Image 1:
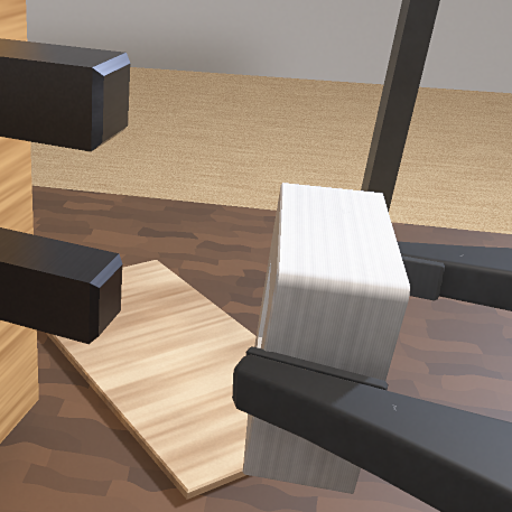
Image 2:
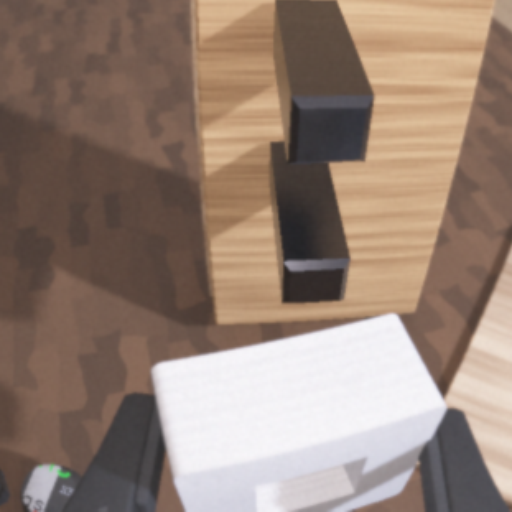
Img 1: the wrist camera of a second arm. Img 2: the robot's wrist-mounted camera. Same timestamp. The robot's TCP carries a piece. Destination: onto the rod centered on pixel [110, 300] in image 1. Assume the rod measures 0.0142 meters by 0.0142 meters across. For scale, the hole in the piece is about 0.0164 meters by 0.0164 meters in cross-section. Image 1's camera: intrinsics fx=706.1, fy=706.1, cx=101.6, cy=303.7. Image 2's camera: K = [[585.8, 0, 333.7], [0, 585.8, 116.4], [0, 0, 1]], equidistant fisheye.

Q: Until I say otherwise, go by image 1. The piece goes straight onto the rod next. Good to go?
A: No. Tilt the piece's tail end 6 degrees toward the bottom of the picture and 10 degrees nearer to the camera, pivoting on its leading end. Move the piece 3 mm toward the bottom of the picture and 15 mm further from the camera. Then slide it straight on.
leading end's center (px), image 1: (262, 321)
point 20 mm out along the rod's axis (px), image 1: (204, 323)
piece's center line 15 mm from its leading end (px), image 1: (355, 334)
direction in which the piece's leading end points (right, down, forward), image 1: [-0.97, -0.14, 0.19]
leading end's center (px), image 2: (277, 400)
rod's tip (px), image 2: (316, 286)
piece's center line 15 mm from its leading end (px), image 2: (306, 480)
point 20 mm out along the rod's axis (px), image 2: (329, 364)
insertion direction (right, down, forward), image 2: [-0.15, -0.56, 0.82]
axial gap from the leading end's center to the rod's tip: 33 mm
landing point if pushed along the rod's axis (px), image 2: (263, 257)
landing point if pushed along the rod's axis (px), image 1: (87, 279)

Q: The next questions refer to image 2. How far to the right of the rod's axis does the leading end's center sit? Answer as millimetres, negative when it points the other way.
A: -10

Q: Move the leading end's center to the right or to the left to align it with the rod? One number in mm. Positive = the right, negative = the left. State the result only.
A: 10
